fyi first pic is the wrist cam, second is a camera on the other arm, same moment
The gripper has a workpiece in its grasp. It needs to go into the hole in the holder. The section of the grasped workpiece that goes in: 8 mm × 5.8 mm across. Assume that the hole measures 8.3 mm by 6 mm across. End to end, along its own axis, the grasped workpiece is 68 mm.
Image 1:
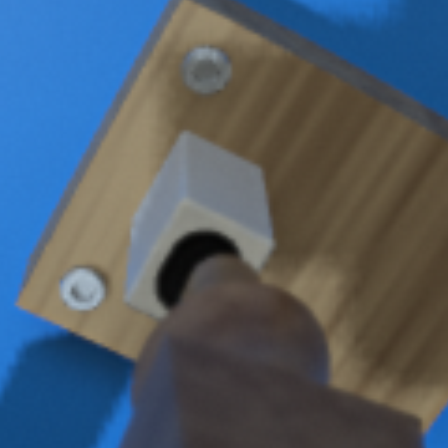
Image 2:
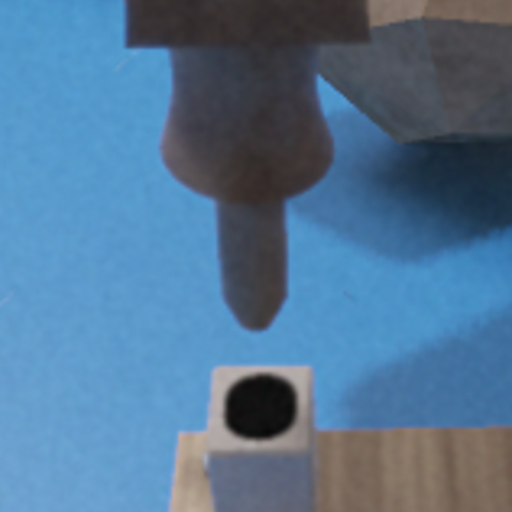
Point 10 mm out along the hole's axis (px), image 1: (199, 322)
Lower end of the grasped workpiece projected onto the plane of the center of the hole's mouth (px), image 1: (215, 245)
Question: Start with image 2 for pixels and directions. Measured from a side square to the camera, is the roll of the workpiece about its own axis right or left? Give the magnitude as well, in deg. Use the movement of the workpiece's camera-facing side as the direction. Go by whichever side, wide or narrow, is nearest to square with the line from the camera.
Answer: Right, 3.1°
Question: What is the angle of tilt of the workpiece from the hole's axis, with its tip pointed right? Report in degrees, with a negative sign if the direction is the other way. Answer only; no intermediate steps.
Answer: -2.2
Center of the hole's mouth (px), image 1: (198, 275)
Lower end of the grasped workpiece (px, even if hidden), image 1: (217, 281)
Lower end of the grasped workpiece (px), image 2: (255, 316)
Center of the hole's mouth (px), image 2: (260, 406)
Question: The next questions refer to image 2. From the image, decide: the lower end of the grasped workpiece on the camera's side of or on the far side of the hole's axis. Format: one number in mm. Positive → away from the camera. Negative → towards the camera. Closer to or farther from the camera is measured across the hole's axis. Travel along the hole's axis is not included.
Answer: 3.1
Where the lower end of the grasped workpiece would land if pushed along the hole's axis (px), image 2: (261, 382)
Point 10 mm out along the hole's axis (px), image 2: (252, 322)
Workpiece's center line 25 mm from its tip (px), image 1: (237, 437)
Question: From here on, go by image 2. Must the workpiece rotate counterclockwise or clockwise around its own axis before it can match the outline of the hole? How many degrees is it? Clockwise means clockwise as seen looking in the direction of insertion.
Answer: Clockwise, 7.3°
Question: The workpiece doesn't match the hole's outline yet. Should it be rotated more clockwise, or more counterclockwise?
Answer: It should be rotated more clockwise.
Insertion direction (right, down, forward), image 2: [-0.04, 0.70, 0.72]
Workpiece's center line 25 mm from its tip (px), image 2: (244, 60)
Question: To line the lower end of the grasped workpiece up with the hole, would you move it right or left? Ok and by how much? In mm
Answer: Left, 0.3 mm
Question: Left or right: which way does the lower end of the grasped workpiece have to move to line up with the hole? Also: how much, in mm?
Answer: Left, 0.3 mm
